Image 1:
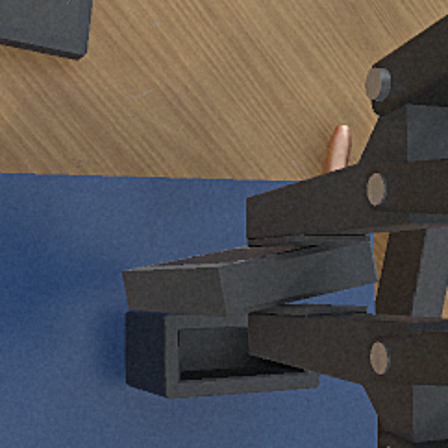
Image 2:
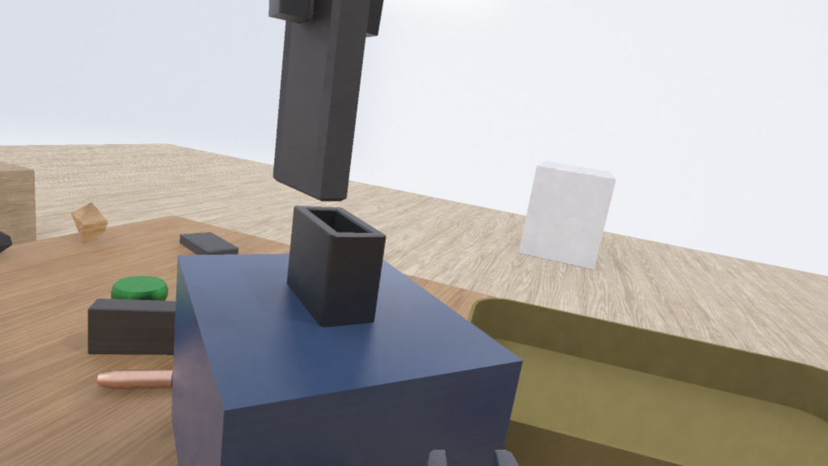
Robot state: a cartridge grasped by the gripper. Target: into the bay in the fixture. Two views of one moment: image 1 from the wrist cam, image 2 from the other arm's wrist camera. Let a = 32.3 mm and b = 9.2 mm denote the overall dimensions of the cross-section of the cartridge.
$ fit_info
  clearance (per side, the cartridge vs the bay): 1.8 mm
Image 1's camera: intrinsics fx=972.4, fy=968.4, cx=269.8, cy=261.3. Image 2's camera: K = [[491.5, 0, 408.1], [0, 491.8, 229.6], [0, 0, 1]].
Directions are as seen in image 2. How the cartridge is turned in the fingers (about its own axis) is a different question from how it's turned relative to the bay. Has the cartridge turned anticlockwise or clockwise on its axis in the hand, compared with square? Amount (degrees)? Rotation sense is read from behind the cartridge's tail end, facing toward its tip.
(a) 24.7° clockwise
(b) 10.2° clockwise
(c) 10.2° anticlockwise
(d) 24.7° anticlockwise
c
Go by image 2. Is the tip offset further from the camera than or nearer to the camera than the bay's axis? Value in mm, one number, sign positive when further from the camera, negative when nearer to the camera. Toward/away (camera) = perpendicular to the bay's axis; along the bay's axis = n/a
-27.1
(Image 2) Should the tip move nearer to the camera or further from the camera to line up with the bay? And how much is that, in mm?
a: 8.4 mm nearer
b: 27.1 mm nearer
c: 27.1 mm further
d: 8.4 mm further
c
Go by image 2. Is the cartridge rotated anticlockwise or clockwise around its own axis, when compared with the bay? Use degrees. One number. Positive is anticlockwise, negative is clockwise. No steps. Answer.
10.2
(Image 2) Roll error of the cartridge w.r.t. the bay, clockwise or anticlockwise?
anticlockwise
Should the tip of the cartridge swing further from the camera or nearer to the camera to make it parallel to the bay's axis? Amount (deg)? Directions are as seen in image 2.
0.0°
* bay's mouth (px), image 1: [244, 352]
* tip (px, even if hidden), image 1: [187, 276]
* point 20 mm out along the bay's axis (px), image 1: [277, 357]
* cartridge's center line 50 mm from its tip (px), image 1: [277, 275]
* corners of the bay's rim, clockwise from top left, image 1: [180, 331], [304, 325], [305, 372], [181, 380]
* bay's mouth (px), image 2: [337, 219]
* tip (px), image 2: [307, 190]
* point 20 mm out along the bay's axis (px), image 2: [343, 168]
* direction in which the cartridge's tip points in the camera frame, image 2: [-0.15, 0.96, 0.23]
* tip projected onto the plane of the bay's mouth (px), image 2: [302, 234]
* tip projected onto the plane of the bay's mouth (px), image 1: [167, 277]
